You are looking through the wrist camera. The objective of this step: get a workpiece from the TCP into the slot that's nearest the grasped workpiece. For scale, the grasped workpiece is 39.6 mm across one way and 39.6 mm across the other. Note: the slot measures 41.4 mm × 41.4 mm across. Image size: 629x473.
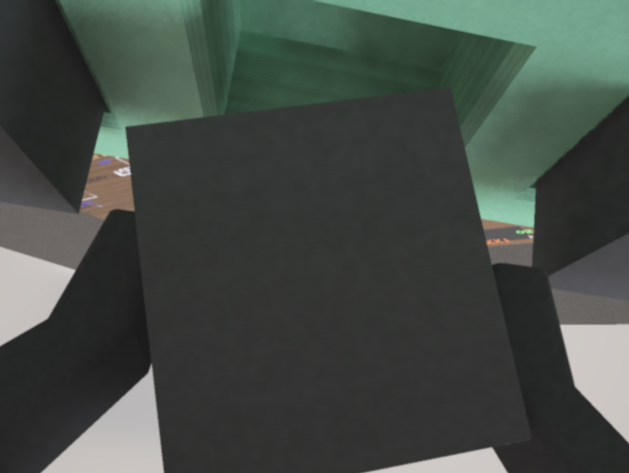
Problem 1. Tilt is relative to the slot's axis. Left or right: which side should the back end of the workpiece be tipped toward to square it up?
Left
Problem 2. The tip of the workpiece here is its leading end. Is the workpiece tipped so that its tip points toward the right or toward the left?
Its tip points toward the left.
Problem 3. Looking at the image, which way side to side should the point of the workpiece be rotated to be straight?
Right
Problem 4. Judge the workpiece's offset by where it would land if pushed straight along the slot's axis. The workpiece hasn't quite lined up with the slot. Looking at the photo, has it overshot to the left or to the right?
It has overshot to the left.
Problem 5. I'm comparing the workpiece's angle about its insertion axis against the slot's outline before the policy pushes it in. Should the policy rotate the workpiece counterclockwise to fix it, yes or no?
No.
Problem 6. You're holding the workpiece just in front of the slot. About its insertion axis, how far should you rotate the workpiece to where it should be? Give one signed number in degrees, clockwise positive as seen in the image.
+4°
